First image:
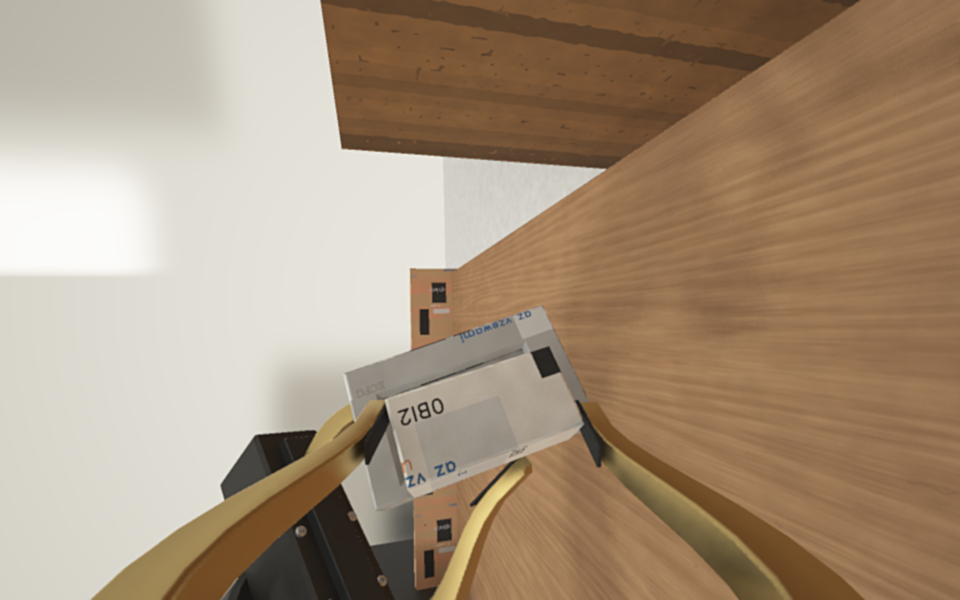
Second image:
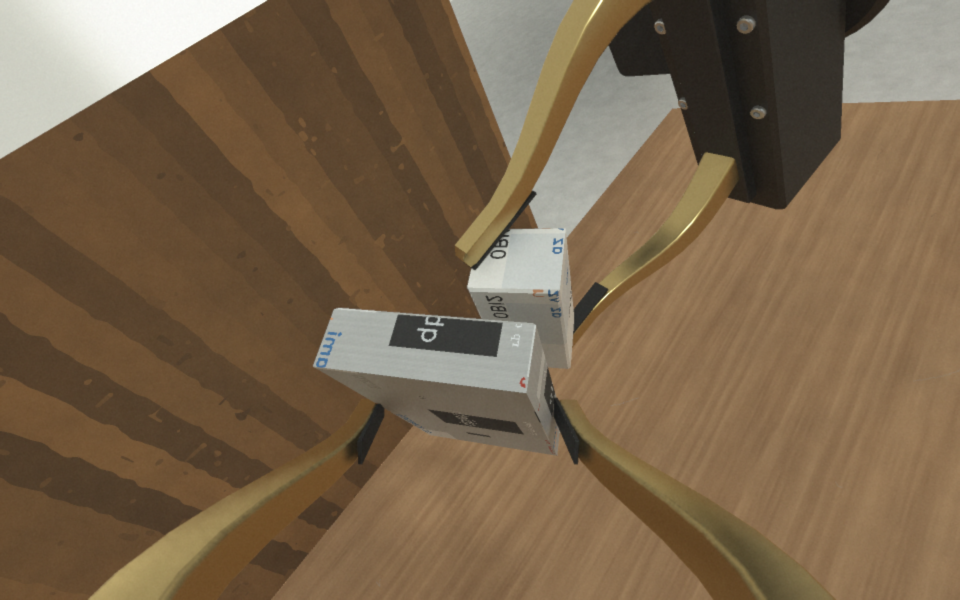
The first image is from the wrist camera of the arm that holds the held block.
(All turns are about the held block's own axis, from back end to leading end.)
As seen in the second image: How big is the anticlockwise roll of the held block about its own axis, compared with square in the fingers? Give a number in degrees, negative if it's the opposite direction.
-21
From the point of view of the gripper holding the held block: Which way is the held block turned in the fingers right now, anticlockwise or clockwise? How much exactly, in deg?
anticlockwise, 21°
